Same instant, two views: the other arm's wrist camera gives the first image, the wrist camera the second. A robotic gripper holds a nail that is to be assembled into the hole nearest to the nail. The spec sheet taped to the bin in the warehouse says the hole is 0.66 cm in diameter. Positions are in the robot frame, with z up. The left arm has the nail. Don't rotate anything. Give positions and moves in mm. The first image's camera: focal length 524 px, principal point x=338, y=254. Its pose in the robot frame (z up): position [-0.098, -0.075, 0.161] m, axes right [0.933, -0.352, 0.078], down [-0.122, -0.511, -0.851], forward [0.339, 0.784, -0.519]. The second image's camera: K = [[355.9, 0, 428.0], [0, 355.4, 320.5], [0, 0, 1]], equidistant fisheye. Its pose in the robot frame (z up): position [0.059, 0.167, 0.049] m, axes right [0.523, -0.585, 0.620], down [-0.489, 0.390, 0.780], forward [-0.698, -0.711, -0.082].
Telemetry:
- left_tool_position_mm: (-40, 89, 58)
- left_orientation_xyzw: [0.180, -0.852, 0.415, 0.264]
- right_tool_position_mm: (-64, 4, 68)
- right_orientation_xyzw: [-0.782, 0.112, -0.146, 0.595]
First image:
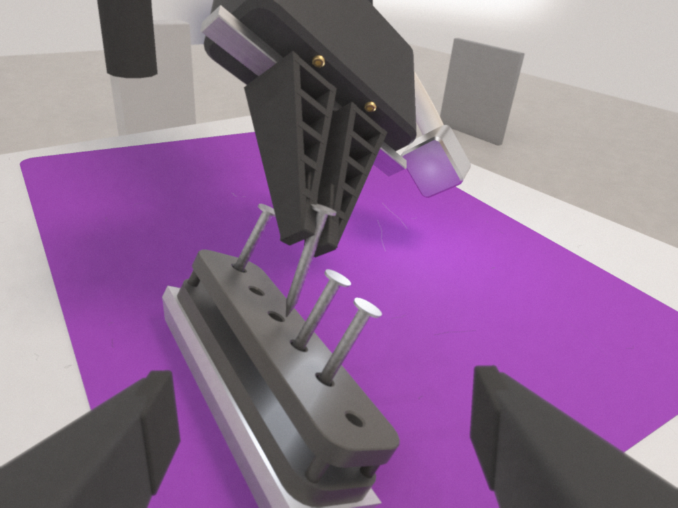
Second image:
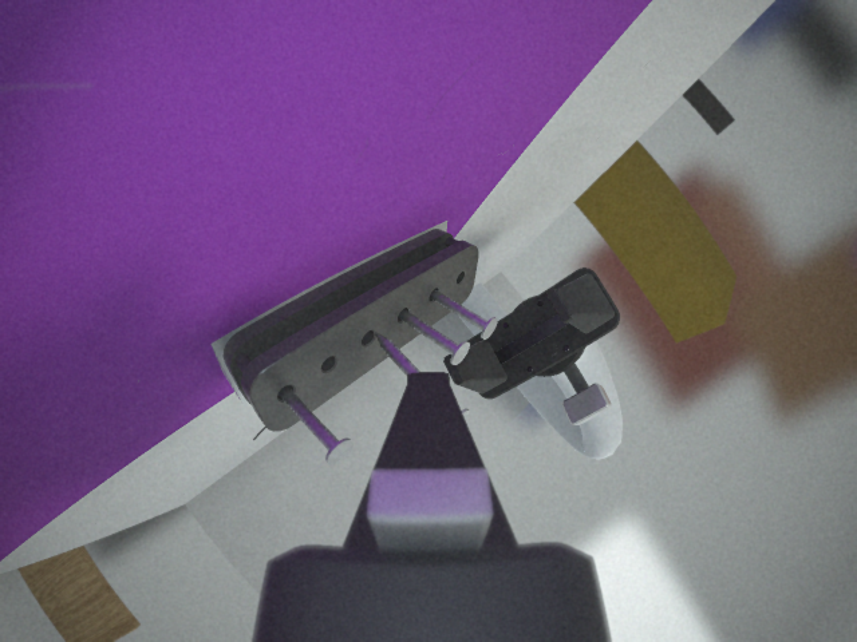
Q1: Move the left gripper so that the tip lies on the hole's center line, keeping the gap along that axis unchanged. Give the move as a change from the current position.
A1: (-3, 2, 1)
